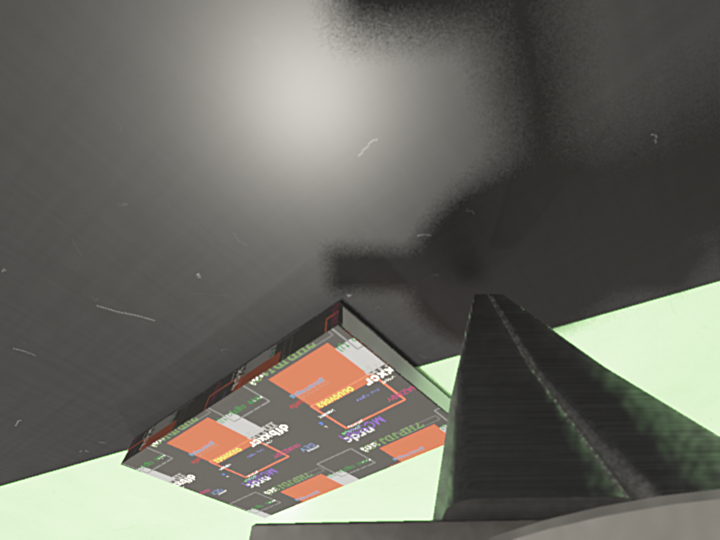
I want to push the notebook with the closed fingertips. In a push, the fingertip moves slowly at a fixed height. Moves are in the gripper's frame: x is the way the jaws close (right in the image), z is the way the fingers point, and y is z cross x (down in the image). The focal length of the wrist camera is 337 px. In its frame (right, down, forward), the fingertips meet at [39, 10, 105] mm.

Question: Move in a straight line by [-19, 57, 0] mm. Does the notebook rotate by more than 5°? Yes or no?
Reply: Yes

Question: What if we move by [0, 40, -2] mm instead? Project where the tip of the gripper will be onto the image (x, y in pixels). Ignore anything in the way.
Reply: [462, 385]

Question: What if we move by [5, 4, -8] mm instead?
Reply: [508, 327]
